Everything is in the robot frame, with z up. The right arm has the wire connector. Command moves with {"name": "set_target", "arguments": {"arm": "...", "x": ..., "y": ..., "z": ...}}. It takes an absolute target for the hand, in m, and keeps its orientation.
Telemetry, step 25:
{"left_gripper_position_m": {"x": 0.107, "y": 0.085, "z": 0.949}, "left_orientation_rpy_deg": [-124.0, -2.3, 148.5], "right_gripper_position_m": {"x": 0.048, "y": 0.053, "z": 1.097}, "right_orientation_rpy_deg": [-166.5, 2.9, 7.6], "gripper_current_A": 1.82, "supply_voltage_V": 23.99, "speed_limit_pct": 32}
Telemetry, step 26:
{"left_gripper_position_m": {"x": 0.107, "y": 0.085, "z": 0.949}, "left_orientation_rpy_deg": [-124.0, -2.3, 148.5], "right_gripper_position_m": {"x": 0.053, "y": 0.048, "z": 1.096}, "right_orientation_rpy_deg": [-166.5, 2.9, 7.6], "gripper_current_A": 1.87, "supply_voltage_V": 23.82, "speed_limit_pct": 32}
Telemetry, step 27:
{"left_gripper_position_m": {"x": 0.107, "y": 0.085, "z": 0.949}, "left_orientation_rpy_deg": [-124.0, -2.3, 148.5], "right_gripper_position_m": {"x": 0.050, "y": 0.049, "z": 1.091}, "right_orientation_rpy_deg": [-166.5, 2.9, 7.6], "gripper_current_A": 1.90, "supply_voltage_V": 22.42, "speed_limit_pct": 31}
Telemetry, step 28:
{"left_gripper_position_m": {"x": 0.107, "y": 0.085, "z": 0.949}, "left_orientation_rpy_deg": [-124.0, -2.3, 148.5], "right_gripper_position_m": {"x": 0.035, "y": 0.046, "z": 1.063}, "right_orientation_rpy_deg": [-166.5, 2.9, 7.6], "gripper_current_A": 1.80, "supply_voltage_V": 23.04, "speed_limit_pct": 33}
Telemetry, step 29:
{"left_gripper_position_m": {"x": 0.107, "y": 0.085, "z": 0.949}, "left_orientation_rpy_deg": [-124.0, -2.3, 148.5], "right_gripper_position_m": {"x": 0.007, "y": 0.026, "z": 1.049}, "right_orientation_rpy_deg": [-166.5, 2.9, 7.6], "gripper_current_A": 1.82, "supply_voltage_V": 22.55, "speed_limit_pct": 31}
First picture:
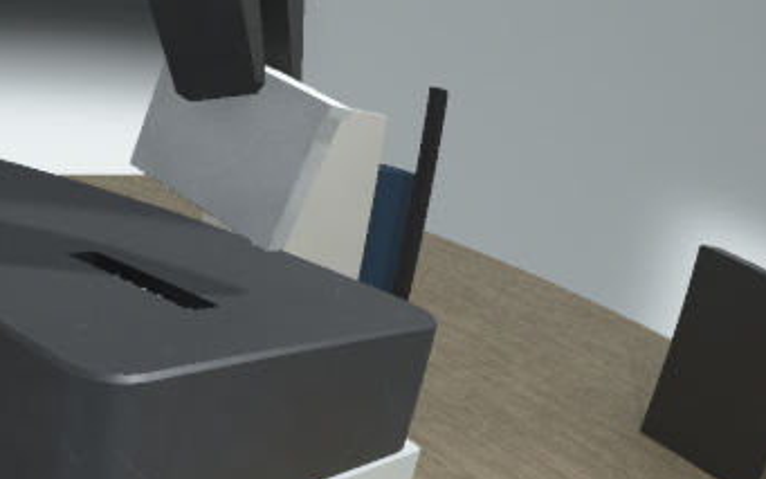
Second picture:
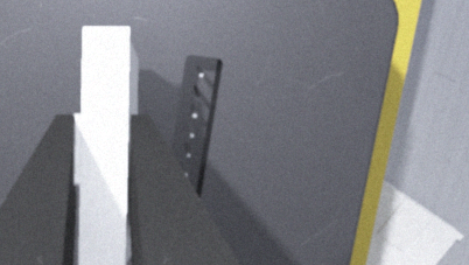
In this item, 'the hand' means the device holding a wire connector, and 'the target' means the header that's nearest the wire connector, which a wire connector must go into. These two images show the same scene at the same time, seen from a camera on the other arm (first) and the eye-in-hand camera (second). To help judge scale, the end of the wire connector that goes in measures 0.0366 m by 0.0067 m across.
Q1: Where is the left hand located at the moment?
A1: {"x": 0.107, "y": 0.085, "z": 0.949}
